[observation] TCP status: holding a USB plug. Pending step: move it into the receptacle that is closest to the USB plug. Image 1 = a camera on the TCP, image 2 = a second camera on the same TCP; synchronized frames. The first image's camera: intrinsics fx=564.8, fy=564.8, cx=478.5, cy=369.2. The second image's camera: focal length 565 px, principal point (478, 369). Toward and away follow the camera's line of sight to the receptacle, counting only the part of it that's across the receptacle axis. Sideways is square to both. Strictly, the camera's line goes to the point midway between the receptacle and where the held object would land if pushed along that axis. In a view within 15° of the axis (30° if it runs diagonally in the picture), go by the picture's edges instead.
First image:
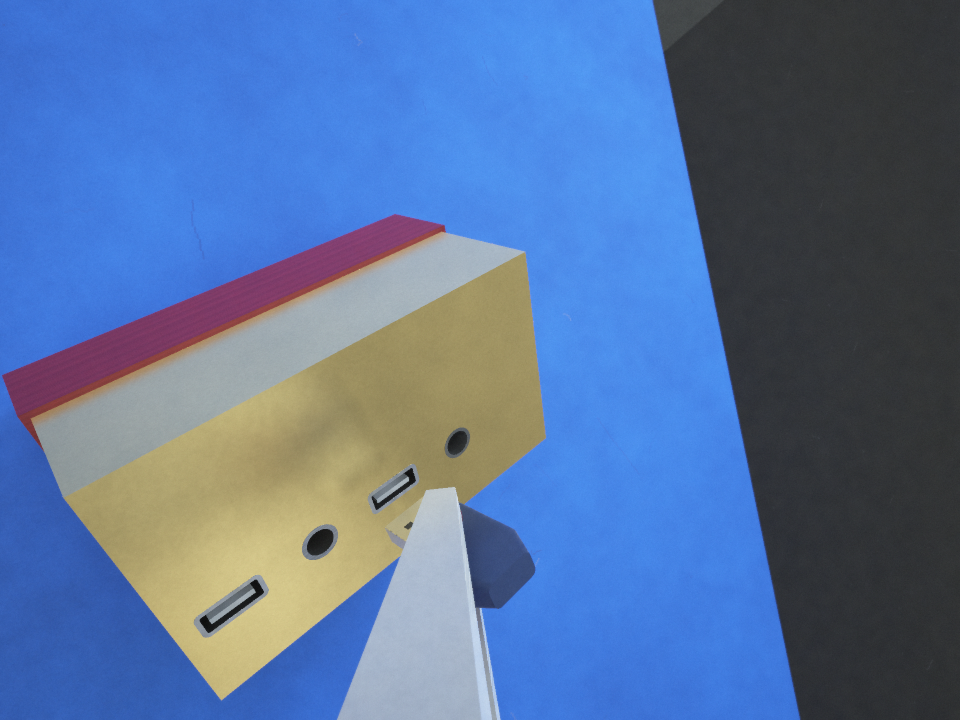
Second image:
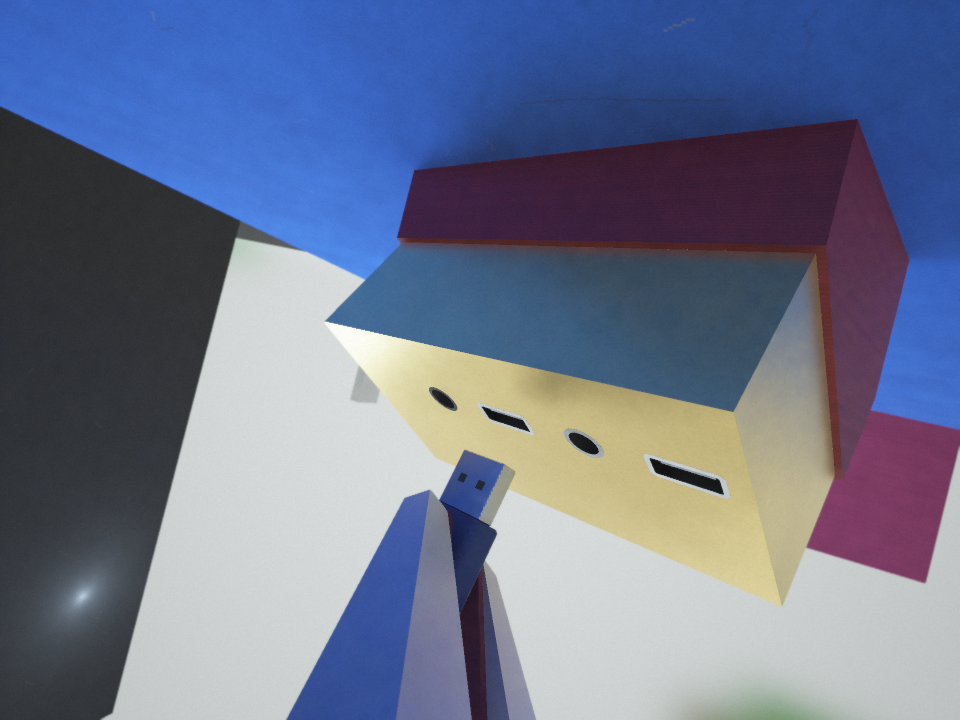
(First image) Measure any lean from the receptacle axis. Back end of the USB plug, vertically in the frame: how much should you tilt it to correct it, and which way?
5°, down

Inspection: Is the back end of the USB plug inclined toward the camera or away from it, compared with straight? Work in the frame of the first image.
The back end is inclined 13° toward the camera.

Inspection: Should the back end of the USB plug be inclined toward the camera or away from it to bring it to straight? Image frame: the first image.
The back end should be inclined 13° away from the camera.

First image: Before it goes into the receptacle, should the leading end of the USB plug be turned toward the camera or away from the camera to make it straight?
toward

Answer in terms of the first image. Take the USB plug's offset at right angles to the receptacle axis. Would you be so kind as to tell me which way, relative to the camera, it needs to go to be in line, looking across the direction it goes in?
Away from the camera

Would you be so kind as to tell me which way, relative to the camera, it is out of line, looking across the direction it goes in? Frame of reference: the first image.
Toward the camera

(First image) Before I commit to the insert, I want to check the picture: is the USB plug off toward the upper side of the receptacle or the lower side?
It's off toward the lower side in the picture.

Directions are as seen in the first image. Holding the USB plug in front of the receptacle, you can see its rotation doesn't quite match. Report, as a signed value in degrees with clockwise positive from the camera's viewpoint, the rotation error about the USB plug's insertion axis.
-2 degrees

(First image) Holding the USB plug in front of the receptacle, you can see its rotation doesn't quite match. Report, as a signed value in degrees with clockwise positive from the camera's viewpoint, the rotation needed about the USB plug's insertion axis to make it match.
+2 degrees
